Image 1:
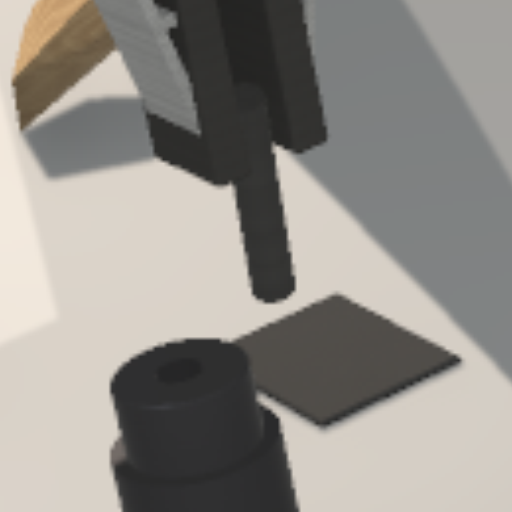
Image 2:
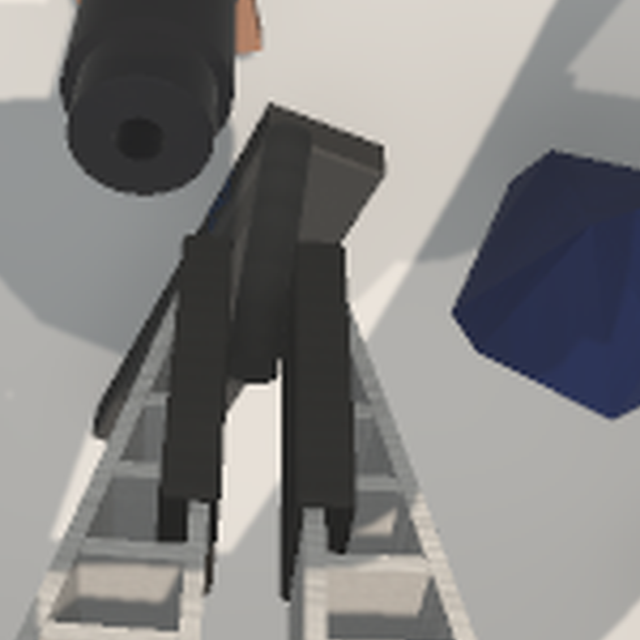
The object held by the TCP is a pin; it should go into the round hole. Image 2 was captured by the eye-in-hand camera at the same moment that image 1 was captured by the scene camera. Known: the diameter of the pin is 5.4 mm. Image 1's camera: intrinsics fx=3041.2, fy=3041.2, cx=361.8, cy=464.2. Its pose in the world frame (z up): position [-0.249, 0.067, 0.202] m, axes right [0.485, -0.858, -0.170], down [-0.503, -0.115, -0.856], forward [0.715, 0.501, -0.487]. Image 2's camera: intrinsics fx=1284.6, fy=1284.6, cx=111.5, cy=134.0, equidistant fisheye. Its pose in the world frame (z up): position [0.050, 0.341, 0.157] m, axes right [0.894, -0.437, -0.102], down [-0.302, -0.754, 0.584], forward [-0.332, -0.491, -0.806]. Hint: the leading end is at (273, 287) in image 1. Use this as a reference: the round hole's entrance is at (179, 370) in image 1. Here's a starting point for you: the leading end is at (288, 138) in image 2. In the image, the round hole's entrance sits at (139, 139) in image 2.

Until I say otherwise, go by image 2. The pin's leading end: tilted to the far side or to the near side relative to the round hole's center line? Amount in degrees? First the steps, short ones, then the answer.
Leading end at (288, 138)
20 mm back along its center line: (264, 290)
If it were straight, that would be at (289, 258)
The difference has a component of 39.1 px to the far side
At about 7.53 px/mm, that's 39.1 / 7.53 = 5.2 mm
Its rear end leans asin(5.2 / 20) = 15° that way, so its leading end points to the near side
Answer: 15° to the near side
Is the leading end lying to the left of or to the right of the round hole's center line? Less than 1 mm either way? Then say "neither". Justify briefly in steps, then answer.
Leading end at (288, 138), round hole at (139, 139)
Gap along the axis ≈ 2.9 mm
Pushed straight in, it lands at (288, 122)
Its miss has a component of 147.0 px right
Scale that way ≈ 8.88 px/mm
Offset = 147.0 / 8.88 = 16.6 mm
Answer: right
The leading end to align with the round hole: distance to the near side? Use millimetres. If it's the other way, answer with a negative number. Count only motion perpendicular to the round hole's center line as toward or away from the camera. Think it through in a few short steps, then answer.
Image 2: leading end at (288, 138), round hole at (139, 139)
Image 1: leading end at (273, 287), round hole at (179, 370)
Let g be the gap along the axis, d the offset away from image 2's camera, and s the offset to the right in image 2
s ≈ 16.6 mm
In image 2 it looks -2.5 mm out along the axis: 0.59 g + 0.8 d - 0.08 s = -2.5
In image 1 it looks 7.3 mm out along the axis: 0.89 g - 0.41 d + 0.19 s = 7.3
Solving: g = 3.0 mm, d = -3.7 mm
Answer: -3.7
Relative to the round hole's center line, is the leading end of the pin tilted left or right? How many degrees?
6° right
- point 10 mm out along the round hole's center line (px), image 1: (161, 296)
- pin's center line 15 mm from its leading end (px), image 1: (257, 193)
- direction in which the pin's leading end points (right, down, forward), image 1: [0.10, 0.70, 0.71]
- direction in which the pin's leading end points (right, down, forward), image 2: [0.20, -0.76, 0.61]
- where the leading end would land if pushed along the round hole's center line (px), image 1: (278, 309)
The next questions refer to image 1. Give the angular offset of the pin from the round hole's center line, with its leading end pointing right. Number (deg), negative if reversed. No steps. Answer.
-1
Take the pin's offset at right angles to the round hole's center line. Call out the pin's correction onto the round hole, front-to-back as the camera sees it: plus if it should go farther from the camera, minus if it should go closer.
-10.6 mm
